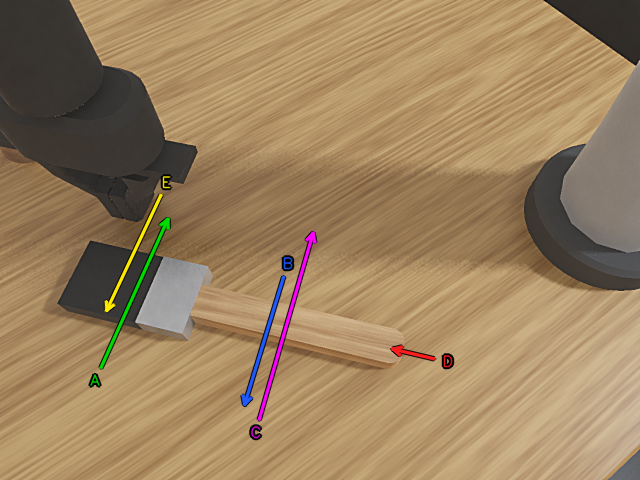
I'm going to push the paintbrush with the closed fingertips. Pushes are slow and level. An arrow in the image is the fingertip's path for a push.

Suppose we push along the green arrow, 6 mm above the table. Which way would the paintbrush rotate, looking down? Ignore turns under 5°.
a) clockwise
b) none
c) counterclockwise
a
